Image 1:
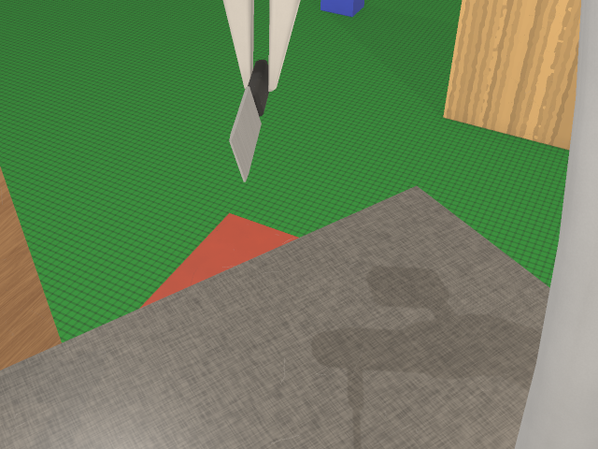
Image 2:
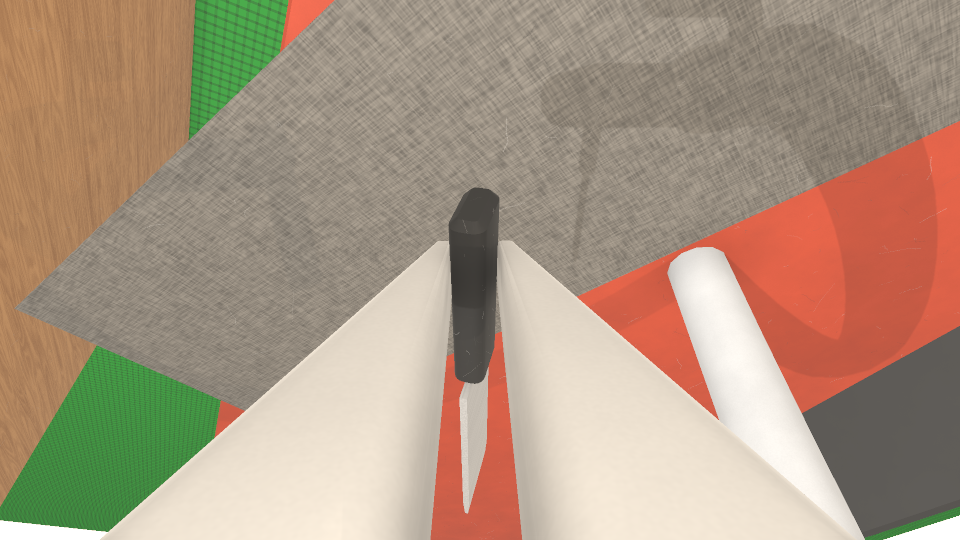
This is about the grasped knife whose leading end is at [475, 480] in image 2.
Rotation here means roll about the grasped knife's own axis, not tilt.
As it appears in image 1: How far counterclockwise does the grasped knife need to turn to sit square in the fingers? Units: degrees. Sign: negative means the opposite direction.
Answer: -15
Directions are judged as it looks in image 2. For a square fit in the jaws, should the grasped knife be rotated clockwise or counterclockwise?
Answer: counterclockwise
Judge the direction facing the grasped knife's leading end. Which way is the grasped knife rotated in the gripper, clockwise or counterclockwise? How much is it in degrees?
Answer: 15° counterclockwise
